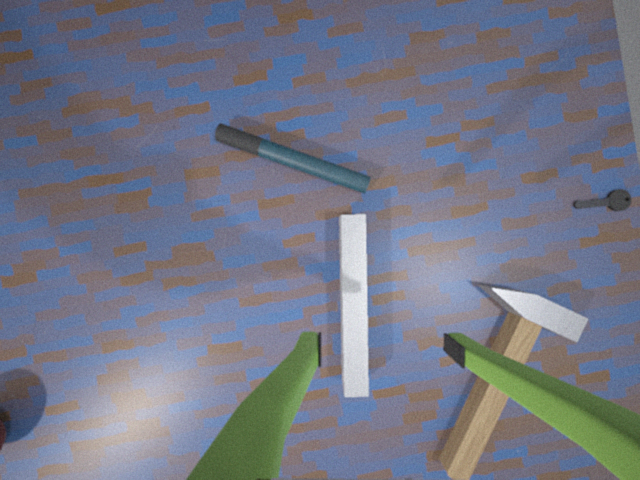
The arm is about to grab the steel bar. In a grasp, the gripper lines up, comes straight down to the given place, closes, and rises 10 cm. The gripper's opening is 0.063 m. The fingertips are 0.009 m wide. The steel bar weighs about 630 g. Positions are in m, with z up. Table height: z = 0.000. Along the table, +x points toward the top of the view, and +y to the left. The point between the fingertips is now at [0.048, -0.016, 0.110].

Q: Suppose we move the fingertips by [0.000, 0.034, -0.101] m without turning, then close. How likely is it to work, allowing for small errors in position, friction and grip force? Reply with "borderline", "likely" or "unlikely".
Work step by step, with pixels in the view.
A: Open fingertips: [282, 297] and [353, 297]
Their height above the table: 0.009 m
Way in: a finger hits the steel bar at [356, 297].
Answer: unlikely
